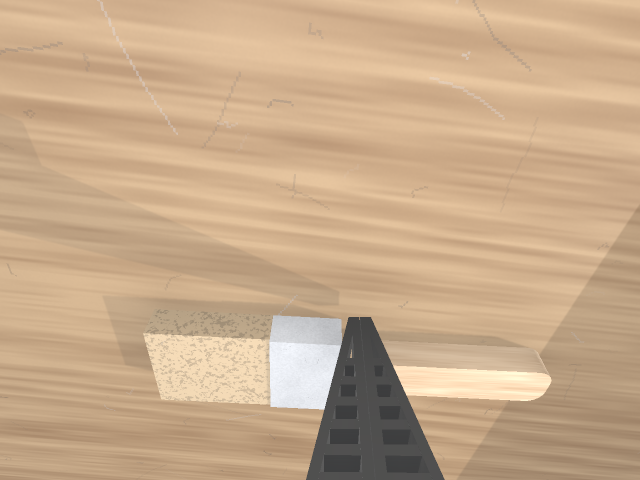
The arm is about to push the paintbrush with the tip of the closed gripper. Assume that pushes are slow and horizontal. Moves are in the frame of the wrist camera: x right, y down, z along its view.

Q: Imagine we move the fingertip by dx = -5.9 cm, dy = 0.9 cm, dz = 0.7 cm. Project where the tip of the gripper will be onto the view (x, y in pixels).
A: (200, 343)

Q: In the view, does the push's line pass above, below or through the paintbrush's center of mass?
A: Above it

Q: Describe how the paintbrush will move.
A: It slides, and turns counterclockwise by about 5° (seen from above).

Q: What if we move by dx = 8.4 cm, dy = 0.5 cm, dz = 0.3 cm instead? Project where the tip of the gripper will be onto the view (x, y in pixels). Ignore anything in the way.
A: (587, 334)

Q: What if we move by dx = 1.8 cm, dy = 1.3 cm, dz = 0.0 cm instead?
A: (410, 360)
